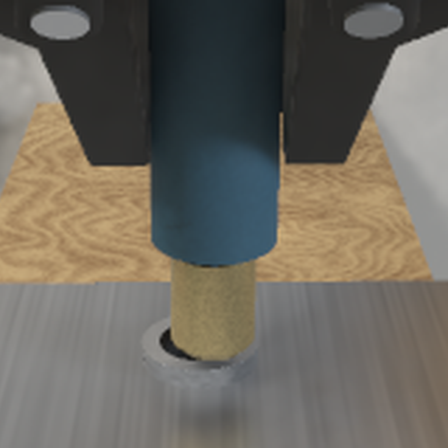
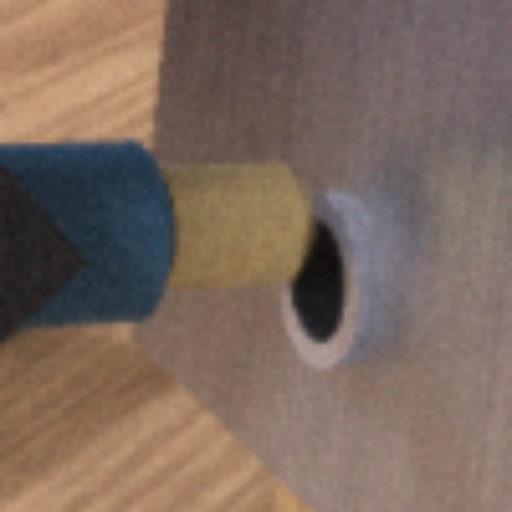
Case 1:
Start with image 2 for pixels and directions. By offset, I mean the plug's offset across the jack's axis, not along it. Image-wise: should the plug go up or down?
Down
